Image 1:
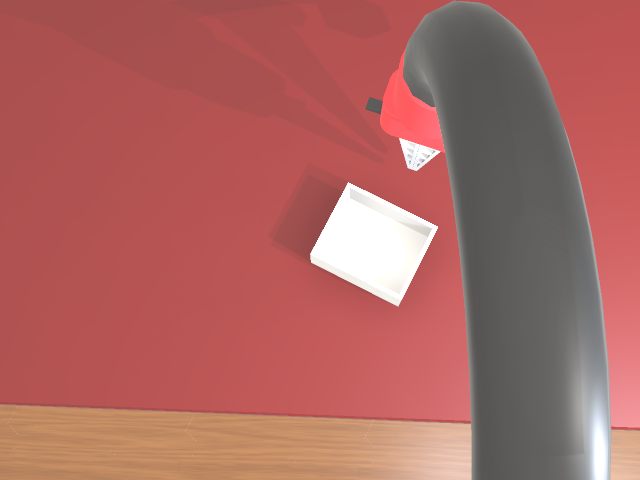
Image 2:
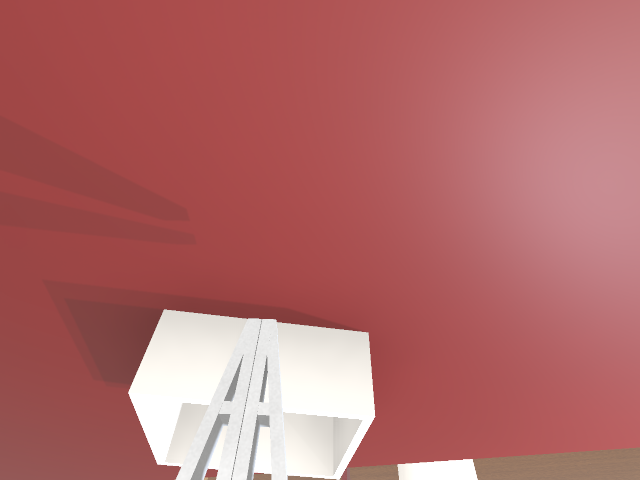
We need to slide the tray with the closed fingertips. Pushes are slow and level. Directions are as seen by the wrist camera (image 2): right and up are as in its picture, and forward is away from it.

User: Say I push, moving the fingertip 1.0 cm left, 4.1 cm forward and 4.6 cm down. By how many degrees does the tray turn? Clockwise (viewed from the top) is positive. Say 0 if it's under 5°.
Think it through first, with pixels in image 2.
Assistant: The push goes from (262, 323) to (253, 408).
In image 2, it goes mostly down.
The center of mass is at (260, 391). Projected to the push's height, it's at (254, 428).
The push's line passes through the center of mass.
Pushing down, through the center of mass, slides it with almost no turn.
Answer: 0
